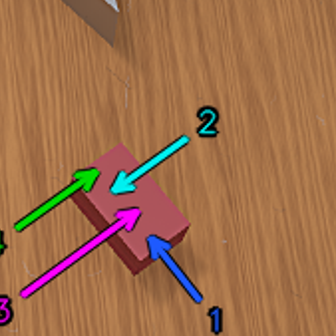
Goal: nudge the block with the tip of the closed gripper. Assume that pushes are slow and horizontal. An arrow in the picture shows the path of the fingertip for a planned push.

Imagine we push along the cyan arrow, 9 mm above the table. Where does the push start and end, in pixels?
From (185, 139) to (114, 190)

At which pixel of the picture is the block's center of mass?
(127, 209)

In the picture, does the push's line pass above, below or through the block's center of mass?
Above it

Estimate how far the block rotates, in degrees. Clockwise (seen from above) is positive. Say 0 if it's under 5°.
-29
